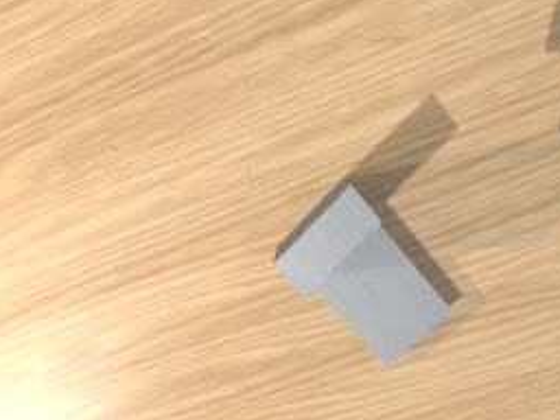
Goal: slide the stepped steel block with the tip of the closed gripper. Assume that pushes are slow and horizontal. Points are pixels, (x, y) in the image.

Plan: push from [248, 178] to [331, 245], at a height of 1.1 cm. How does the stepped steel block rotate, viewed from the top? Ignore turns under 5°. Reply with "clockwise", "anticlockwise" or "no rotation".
no rotation
